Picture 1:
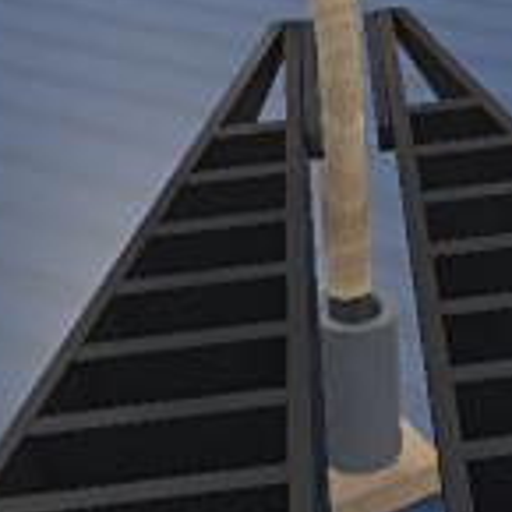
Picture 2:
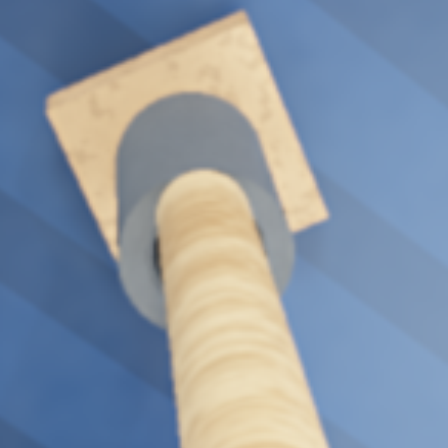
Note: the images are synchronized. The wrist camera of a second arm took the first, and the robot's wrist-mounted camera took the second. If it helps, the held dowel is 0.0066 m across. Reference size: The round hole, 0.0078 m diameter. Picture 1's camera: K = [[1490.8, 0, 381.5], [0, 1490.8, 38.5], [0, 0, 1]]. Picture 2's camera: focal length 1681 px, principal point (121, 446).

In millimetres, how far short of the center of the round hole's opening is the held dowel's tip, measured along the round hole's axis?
0.9 mm

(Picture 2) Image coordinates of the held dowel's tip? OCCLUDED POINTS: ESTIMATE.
(202, 214)

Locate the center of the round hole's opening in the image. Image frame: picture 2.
(206, 256)

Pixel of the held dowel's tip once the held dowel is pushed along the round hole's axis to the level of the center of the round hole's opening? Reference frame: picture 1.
(348, 294)

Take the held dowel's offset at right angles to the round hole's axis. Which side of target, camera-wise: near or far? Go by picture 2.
Near.

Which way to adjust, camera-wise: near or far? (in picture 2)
Far.

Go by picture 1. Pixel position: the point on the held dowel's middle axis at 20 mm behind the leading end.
(341, 166)

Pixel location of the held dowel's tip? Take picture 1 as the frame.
(348, 289)

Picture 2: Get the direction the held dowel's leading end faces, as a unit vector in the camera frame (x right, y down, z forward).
[-0.01, -0.37, 0.93]

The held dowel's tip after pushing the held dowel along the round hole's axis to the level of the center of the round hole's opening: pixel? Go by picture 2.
(202, 211)

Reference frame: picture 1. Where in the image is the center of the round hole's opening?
(353, 307)

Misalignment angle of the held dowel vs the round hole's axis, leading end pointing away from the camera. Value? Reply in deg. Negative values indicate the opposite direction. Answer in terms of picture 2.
+3

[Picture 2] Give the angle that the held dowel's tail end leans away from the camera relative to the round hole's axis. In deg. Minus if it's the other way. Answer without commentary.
-3

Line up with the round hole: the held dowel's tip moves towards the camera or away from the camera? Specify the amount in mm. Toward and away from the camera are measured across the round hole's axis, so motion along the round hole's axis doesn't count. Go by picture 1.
3.4 mm towards

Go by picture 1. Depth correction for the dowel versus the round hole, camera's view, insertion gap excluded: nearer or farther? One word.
nearer
